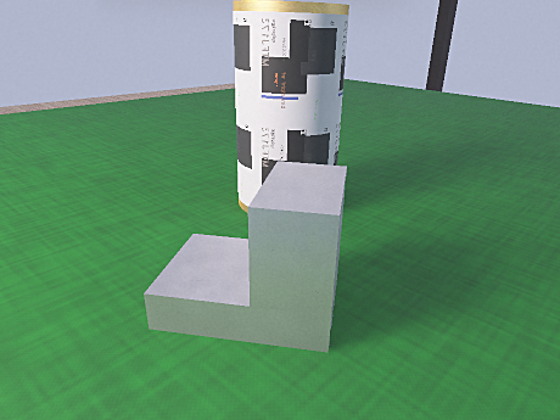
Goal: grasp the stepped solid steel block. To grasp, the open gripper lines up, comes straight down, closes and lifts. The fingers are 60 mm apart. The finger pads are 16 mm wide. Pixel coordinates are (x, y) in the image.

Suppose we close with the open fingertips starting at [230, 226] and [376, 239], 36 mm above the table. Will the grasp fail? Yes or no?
No
